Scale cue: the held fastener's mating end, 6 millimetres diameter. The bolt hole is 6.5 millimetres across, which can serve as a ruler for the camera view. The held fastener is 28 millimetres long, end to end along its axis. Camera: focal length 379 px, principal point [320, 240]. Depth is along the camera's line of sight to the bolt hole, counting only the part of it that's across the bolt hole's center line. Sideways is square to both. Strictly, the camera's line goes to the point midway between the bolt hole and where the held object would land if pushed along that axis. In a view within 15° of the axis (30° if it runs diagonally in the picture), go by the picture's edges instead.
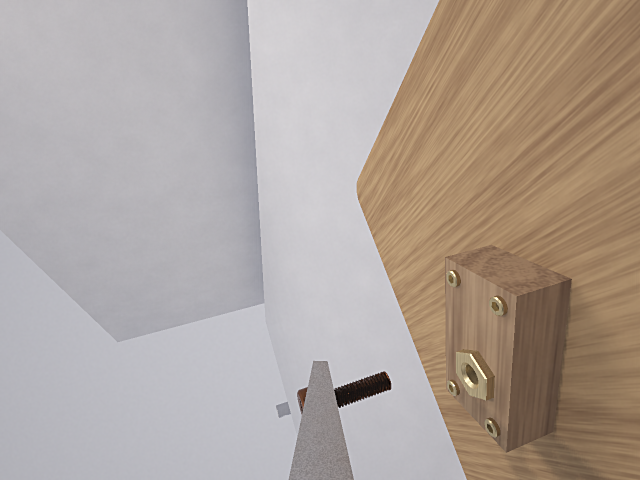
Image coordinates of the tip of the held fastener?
[387, 380]
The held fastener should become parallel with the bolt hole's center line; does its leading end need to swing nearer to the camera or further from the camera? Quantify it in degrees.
0°
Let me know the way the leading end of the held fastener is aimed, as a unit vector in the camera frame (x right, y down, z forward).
[0.94, -0.22, 0.26]
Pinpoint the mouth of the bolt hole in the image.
[469, 375]
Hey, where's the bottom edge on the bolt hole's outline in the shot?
[474, 385]
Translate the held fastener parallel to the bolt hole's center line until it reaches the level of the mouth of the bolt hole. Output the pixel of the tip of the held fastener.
[461, 354]
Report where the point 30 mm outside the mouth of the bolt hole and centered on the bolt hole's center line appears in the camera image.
[387, 406]
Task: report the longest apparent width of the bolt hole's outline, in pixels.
22
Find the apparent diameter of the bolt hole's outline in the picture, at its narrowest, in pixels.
10
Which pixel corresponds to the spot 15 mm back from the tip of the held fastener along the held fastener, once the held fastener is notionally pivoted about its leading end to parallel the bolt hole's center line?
[342, 395]
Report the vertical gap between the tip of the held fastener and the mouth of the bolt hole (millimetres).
27.4
